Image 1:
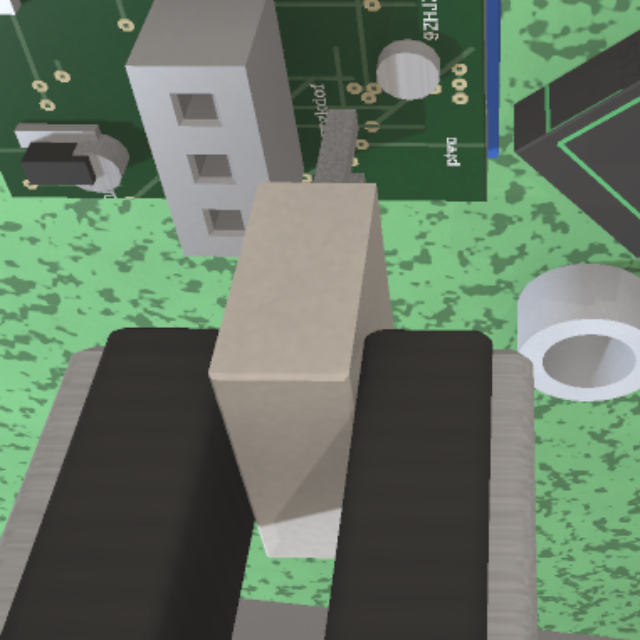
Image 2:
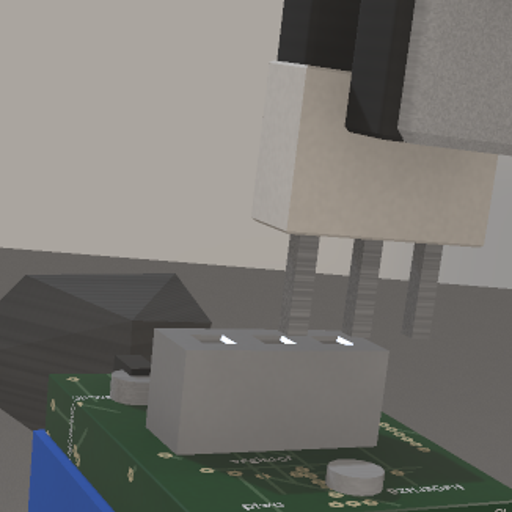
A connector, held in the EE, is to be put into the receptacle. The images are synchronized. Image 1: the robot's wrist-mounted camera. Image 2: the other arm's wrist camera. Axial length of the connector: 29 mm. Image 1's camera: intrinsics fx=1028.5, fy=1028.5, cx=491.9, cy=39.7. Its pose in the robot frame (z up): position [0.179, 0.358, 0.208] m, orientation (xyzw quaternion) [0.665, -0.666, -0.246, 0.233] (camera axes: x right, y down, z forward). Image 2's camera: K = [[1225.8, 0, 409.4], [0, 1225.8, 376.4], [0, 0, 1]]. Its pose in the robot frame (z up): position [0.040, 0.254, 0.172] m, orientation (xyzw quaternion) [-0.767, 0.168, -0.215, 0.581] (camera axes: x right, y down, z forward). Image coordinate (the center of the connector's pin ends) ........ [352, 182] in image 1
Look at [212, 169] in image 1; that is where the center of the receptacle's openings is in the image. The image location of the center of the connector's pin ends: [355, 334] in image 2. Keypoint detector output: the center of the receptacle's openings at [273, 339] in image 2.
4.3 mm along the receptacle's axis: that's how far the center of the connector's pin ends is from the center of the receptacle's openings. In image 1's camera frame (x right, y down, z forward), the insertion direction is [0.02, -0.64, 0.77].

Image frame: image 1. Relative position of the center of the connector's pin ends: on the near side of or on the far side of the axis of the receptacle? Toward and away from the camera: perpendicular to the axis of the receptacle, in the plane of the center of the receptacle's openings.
near side
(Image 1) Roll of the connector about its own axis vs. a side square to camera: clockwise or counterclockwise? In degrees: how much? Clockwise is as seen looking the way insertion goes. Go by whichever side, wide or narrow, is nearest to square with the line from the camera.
12° counterclockwise
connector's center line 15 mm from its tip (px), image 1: [329, 317]
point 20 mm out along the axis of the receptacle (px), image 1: [157, 346]
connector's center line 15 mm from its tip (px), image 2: [373, 203]
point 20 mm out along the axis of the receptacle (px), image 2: [292, 177]
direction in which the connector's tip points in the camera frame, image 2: [-0.14, 0.96, 0.23]
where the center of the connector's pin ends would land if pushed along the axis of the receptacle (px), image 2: [351, 370]
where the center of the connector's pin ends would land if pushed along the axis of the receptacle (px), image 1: [358, 148]
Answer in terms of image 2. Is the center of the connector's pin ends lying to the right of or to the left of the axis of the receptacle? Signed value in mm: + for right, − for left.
+10
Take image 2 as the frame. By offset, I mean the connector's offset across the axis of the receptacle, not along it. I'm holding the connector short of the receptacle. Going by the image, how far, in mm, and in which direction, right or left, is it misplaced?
10 mm, right
